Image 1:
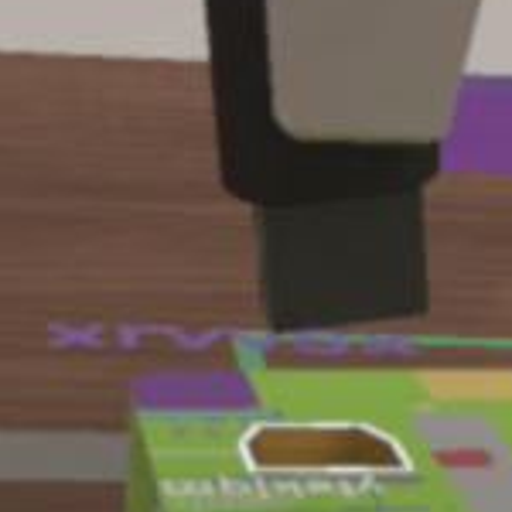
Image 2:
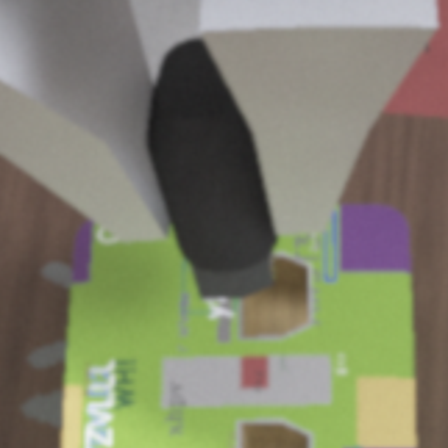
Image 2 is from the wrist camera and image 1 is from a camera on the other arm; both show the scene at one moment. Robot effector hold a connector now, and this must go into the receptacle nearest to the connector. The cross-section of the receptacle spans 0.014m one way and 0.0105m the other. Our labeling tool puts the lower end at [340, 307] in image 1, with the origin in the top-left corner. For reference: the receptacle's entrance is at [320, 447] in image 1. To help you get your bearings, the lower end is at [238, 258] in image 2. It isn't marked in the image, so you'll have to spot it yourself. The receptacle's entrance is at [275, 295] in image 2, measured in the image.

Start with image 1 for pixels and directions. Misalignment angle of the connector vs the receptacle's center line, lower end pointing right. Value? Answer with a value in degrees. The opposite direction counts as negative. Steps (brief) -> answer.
Lower end at [340, 307]
10 mm back along its center line: [332, 196]
If it were straight, that would be at [347, 196]
The difference has a component of 15.8 px left
At about 11.67 px/mm, that's 15.8 / 11.67 = 1.4 mm
Its back end leans asin(1.4 / 10) = 8° that way, so its lower end points right
Final answer: +8

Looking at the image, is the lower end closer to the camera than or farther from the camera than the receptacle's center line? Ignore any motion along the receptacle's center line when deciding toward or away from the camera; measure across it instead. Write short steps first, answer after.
Image 1: lower end at [340, 307], receptacle at [320, 447]
Image 2: lower end at [238, 258], receptacle at [275, 295]
Let g be the gap along the axis, d the offset away from image 1's camera, and s the offset to the right in image 1
s ≈ 0.9 mm
In image 1 it looks 12.4 mm out along the axis: 0.93 g + 0.37 d = 12.4
In image 2 it looks -4.2 mm across the axis (right is positive): 0.92 d - 0.39 s = -4.2
Solving: g = 15.0 mm, d = -4.2 mm
Final answer: Closer
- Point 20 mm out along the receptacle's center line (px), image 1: [335, 238]
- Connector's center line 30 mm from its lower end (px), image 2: [211, 126]
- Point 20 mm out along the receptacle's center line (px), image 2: [265, 243]
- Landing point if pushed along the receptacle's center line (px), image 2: [248, 295]
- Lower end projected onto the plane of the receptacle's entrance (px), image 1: [328, 464]
